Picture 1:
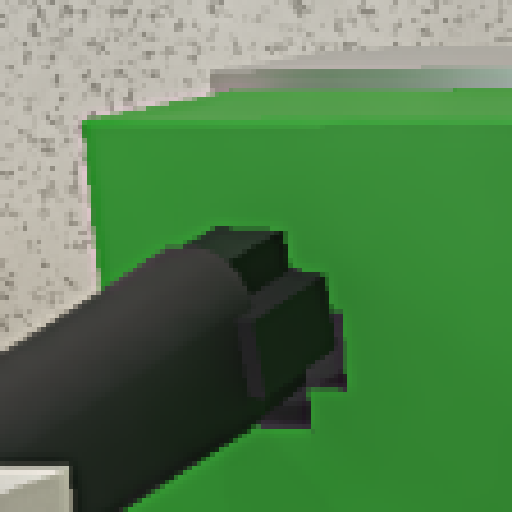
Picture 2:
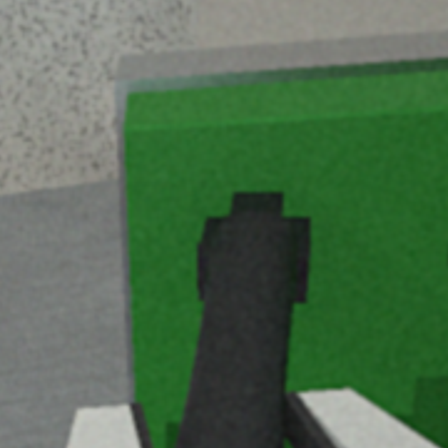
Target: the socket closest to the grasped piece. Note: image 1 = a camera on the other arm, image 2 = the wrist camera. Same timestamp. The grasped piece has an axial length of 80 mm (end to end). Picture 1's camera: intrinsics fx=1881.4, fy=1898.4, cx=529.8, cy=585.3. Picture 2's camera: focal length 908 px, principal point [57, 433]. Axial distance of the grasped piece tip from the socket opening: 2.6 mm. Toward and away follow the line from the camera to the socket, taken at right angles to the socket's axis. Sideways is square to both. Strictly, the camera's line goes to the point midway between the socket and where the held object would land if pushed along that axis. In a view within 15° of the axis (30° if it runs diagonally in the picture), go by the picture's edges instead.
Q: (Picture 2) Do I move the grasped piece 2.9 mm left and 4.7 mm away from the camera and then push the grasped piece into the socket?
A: Not yet. Tilt the grasped piece's back end 11° right and 6° toward the camera, pivoting on its tip. Then make that move, and push it straight in.
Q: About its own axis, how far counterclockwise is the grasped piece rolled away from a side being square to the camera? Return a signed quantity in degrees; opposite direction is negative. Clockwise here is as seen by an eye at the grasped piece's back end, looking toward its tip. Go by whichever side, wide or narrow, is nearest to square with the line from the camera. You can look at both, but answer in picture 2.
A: 4
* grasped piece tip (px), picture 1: [265, 304]
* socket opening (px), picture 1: [269, 349]
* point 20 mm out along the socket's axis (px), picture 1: [185, 391]
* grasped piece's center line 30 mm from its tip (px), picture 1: [93, 413]
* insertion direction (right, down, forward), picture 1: [0.29, -0.32, 0.90]
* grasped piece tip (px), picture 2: [257, 237]
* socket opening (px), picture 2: [247, 263]
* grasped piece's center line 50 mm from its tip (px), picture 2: [236, 416]
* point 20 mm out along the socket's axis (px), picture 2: [260, 304]
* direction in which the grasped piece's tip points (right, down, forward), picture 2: [0.22, -0.61, 0.76]
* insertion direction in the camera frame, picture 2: [0.08, -0.48, 0.87]
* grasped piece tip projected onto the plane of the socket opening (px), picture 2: [255, 233]
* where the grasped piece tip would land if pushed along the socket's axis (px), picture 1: [276, 299]
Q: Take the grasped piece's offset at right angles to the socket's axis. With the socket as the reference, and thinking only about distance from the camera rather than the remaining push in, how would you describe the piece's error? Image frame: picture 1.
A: Closer to the camera than the target
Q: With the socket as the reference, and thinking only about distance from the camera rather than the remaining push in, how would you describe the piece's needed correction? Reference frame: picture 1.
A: Further from the camera
